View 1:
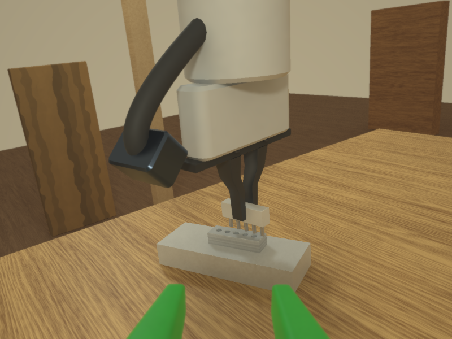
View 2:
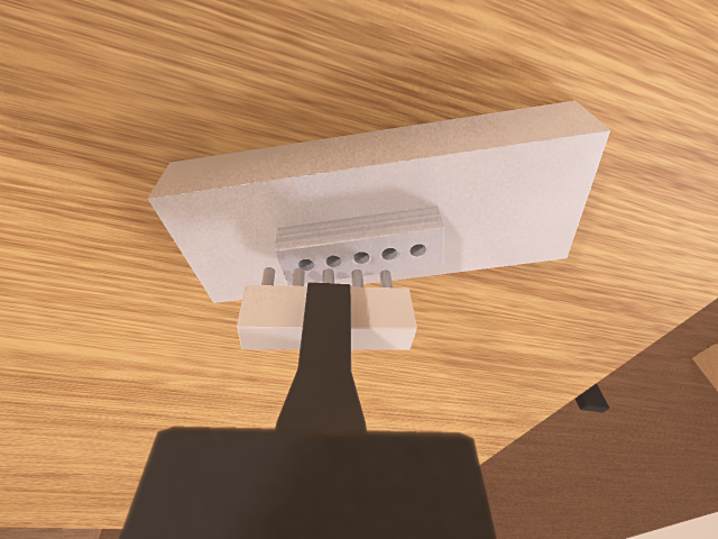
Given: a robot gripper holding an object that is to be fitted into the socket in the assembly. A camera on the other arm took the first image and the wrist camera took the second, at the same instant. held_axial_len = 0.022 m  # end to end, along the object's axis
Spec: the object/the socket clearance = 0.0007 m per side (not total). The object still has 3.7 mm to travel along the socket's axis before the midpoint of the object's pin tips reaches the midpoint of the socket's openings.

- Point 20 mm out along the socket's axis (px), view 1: (234, 210)
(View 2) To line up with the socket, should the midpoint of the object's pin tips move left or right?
Right
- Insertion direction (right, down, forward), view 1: [0.09, 0.95, 0.31]
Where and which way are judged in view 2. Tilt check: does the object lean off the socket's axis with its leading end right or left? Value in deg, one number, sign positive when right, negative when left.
-1
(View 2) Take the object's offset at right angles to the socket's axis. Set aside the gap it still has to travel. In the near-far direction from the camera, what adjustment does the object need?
Move it nearer the camera.
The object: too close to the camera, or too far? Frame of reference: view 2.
Too far
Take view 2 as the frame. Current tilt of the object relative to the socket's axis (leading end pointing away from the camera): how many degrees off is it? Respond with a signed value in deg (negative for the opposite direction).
0
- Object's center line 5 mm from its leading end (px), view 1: (246, 224)
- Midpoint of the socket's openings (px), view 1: (236, 232)
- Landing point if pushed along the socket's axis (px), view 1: (246, 234)
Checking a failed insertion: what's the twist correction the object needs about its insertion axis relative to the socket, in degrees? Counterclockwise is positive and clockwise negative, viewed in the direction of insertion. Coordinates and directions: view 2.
13°
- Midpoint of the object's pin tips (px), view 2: (328, 272)
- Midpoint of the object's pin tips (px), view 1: (246, 230)
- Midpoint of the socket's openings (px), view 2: (361, 259)
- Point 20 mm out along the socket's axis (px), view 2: (365, 314)
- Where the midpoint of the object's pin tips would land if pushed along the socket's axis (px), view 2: (328, 263)
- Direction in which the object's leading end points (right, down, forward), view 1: [0.10, 0.95, 0.29]
